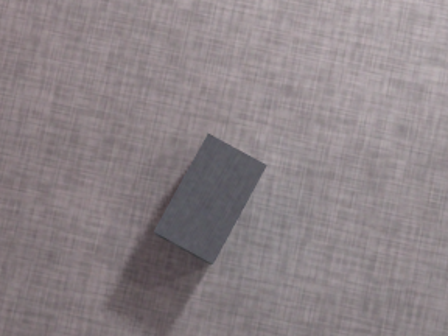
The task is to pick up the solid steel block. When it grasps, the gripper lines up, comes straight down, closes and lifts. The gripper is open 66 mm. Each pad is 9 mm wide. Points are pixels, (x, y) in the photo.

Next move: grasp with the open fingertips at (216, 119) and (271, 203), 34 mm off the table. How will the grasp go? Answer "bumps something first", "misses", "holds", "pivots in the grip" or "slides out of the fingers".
slides out of the fingers
